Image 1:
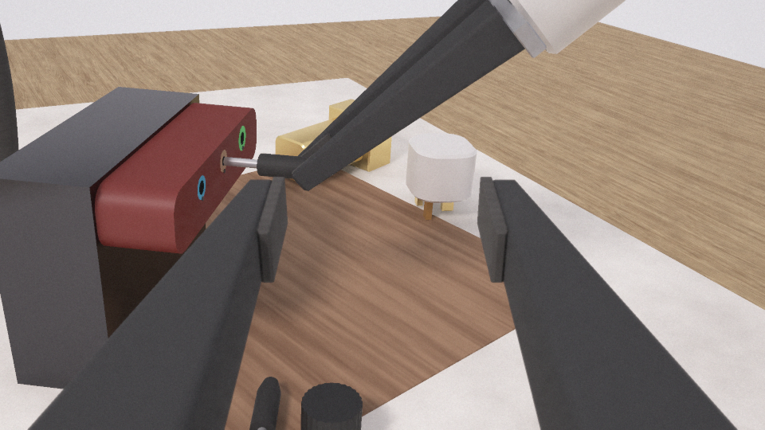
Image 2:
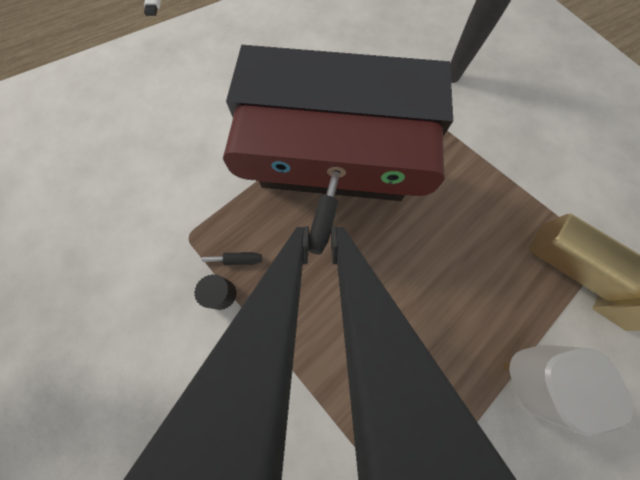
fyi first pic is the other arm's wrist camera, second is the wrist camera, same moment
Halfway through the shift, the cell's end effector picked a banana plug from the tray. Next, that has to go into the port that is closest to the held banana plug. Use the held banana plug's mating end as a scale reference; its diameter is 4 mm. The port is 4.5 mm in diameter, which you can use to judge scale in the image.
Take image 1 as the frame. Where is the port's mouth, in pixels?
(223, 160)
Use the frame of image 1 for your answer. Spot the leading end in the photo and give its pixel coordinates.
(224, 161)
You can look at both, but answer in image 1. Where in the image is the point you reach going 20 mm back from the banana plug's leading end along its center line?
(265, 164)
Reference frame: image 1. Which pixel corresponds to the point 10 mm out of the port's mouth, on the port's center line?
(245, 162)
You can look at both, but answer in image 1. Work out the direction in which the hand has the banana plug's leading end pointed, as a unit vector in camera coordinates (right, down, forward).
[-0.97, -0.10, 0.22]
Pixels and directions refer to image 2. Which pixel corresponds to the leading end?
(336, 172)
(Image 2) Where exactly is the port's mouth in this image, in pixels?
(336, 172)
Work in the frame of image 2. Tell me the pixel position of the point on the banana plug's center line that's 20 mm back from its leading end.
(328, 203)
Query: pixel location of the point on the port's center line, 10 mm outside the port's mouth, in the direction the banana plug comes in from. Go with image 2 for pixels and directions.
(334, 188)
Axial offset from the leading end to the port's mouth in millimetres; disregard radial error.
0.4 mm
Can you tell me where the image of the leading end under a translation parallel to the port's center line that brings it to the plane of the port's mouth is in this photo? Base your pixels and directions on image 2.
(336, 172)
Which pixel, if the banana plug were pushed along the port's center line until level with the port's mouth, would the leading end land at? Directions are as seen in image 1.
(223, 161)
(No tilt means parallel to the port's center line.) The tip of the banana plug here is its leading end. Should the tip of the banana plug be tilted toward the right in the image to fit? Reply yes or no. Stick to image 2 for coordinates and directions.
no
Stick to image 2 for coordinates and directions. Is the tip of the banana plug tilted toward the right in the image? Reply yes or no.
yes
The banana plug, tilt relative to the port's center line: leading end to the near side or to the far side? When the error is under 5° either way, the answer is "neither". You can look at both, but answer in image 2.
neither
